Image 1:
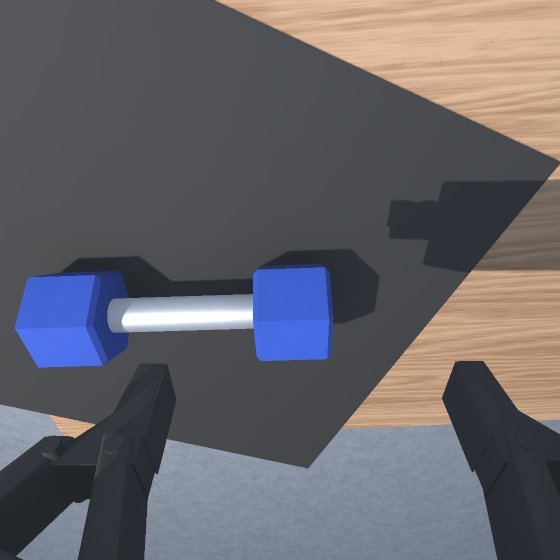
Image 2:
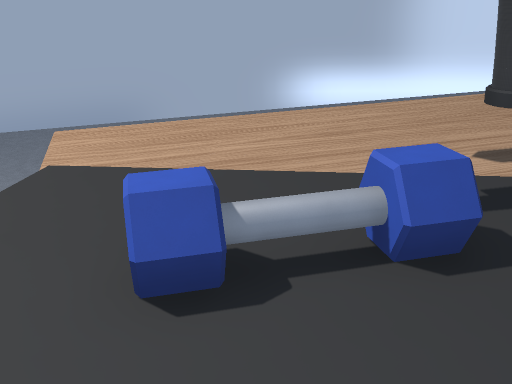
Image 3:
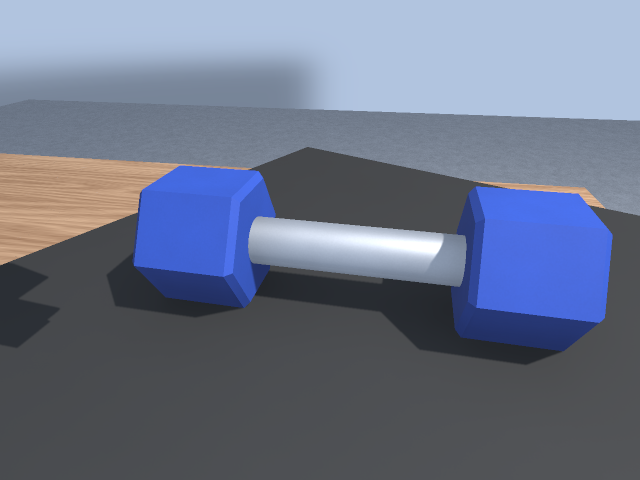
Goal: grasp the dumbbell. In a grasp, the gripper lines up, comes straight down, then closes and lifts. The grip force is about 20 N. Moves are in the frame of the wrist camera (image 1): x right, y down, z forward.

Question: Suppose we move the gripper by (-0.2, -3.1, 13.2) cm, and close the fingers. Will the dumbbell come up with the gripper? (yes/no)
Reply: no

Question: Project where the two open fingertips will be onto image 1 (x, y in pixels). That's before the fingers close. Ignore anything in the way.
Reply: (225, 281) and (358, 280)
